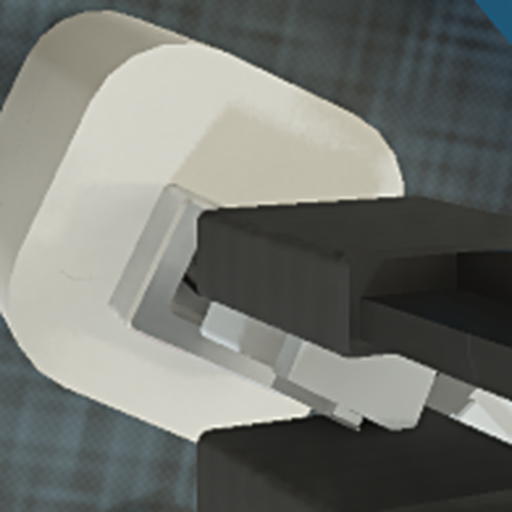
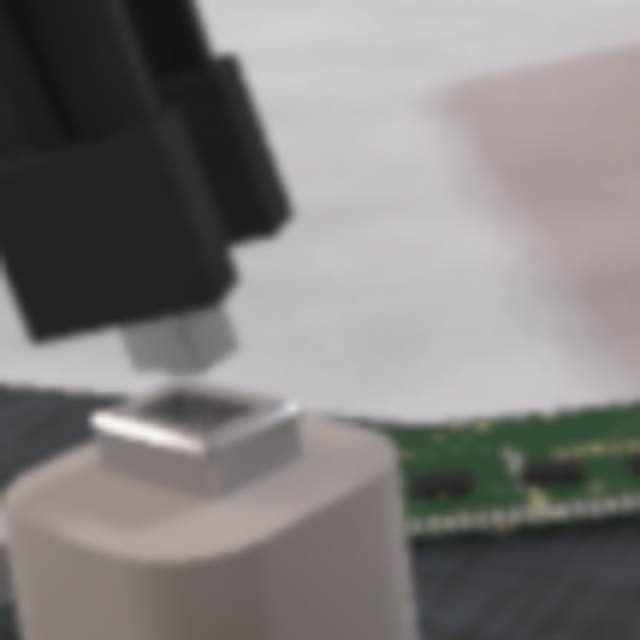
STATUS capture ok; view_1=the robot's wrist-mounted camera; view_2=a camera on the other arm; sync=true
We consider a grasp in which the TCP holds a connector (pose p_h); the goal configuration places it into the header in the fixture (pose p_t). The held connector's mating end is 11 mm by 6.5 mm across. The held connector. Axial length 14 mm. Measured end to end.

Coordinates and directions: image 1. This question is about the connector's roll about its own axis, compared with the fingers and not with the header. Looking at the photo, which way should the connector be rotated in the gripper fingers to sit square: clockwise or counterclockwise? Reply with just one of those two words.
counterclockwise
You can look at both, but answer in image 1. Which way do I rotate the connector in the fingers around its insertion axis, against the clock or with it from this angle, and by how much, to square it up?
Against the clock, 27°
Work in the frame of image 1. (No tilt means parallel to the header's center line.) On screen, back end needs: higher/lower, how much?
Lower, 5°
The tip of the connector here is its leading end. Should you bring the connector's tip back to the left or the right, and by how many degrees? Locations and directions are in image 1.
The right, 12°
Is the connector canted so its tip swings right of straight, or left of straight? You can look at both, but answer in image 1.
Left
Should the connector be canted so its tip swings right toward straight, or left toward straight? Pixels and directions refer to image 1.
Right
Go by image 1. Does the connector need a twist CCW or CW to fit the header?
It needs a 3° twist CCW.
